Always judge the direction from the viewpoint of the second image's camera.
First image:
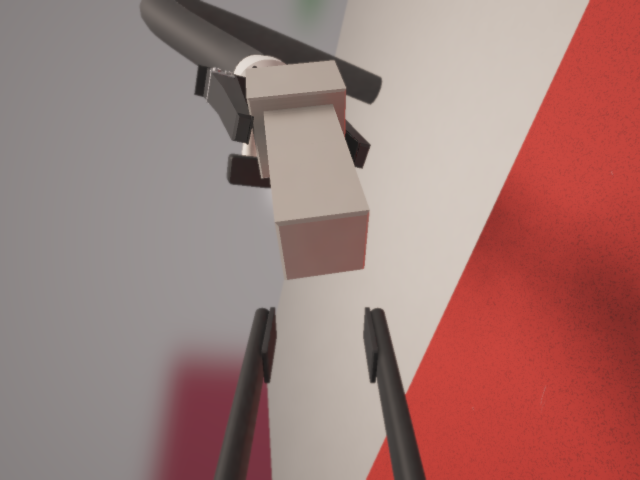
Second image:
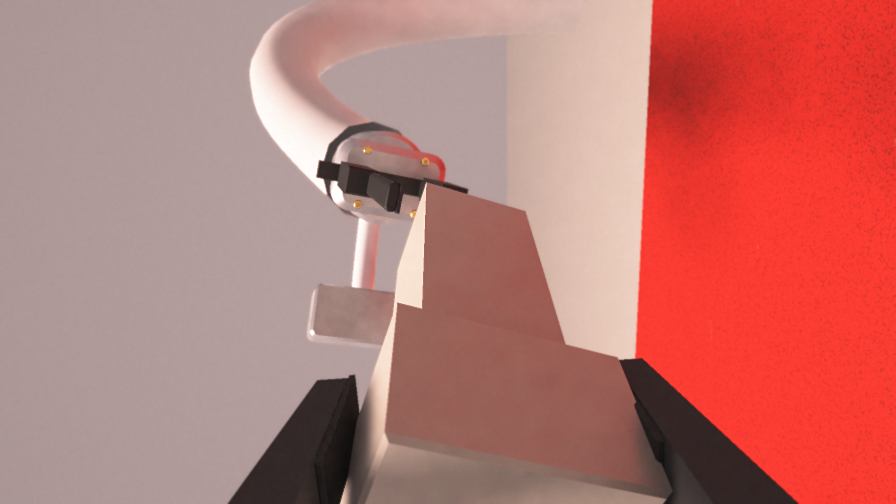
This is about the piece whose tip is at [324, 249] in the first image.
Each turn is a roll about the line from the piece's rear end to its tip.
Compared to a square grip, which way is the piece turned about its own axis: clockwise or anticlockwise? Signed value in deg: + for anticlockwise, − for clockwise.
-22
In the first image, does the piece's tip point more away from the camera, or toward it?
toward
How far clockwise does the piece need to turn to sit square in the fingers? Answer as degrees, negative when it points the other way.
-22
